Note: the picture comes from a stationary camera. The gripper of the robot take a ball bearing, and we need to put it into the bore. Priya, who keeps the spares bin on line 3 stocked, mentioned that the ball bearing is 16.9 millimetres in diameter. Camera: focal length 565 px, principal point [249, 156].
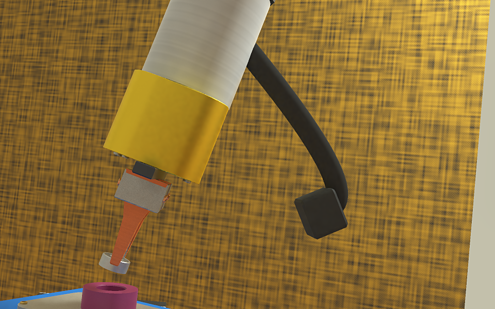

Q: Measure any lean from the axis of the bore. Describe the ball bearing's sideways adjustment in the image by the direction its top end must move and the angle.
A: Left, 15.3°
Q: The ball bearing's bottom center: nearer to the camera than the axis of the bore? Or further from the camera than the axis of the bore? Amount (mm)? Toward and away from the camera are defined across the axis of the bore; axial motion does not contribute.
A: Unclear from this view: somewhere between 7.0 mm nearer and 6.0 mm further. I'd look again from closer, or from another side.
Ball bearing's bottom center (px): [112, 268]
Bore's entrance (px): [110, 287]
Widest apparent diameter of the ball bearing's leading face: 29 px
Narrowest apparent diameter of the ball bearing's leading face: 6 px
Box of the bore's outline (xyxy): [96, 284, 125, 290]
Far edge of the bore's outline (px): [111, 284]
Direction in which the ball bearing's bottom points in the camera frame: [-0.36, 0.93, -0.07]
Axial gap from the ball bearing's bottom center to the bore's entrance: 12.0 mm
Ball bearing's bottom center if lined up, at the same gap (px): [113, 267]
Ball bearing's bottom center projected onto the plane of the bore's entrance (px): [110, 288]
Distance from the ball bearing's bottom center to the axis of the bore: 4.1 mm
